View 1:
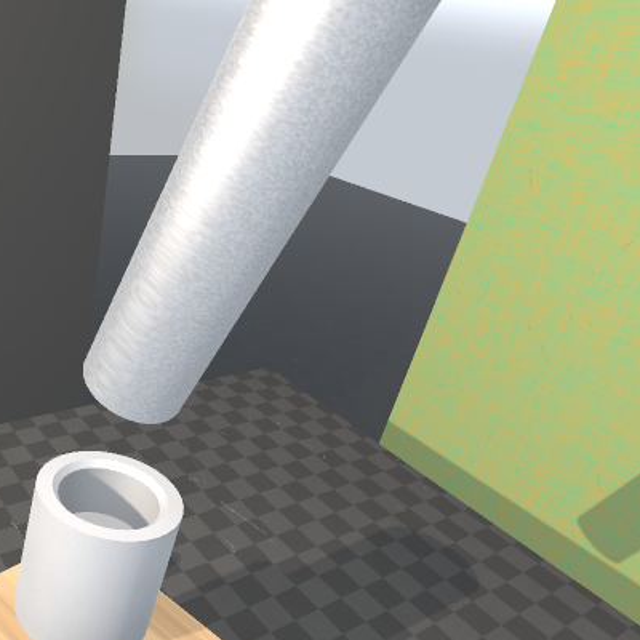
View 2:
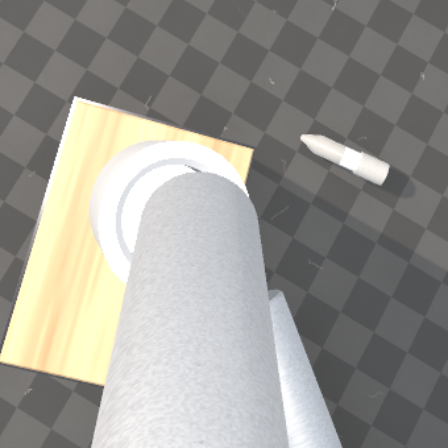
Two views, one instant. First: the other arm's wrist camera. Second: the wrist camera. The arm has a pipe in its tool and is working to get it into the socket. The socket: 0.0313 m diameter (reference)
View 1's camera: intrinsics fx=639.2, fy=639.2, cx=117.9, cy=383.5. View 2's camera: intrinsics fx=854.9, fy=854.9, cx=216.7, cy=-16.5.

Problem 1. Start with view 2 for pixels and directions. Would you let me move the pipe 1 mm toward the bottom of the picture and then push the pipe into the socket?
Not yet. Tilt the pipe's tail end 11° to the right and 16° toward the top of the picture, pivoting on its tip. Then make that move, and slide it straight in.
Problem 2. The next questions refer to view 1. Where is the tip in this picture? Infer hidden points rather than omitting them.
(133, 382)
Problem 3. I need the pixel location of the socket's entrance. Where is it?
(110, 491)
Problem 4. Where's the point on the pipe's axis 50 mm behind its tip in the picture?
(215, 232)
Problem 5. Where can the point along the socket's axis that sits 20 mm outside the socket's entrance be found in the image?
(124, 434)
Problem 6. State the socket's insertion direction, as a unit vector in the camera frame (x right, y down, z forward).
[-0.21, 0.89, 0.41]
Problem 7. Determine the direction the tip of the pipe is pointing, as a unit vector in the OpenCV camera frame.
[-0.36, 0.68, 0.64]
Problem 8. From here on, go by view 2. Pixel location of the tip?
(199, 229)
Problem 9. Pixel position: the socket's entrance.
(176, 220)
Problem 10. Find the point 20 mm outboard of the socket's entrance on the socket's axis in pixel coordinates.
(188, 227)
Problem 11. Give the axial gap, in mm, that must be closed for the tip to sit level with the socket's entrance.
36 mm
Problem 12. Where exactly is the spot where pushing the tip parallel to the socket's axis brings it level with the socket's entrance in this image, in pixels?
(176, 215)
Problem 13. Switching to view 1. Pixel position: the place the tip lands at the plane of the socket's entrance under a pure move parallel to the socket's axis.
(107, 490)
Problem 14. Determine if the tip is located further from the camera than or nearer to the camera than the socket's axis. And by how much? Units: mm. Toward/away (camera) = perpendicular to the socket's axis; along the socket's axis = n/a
0 mm
